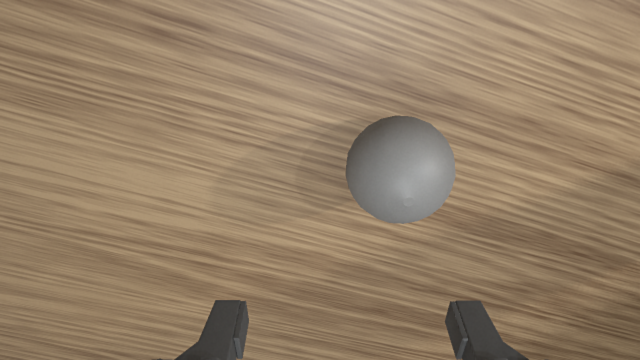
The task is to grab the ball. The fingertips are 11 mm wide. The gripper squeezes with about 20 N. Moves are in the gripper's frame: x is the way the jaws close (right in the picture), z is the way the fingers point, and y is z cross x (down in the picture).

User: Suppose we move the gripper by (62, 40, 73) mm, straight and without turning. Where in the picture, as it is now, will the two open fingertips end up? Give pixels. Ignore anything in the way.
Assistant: (382, 251) and (510, 251)

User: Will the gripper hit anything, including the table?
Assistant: No.

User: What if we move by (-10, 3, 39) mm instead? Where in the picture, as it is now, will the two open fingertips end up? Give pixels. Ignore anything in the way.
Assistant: (239, 244) and (401, 244)

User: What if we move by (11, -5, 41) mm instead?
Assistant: (285, 227) and (449, 227)

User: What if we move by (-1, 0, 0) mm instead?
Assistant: (245, 310) and (444, 310)

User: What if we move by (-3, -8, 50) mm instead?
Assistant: (256, 208) and (415, 208)

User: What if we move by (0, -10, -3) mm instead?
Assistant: (244, 298) and (453, 298)

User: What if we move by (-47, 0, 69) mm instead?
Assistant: (175, 198) and (318, 198)

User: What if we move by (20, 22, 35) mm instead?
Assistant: (305, 280) and (461, 280)
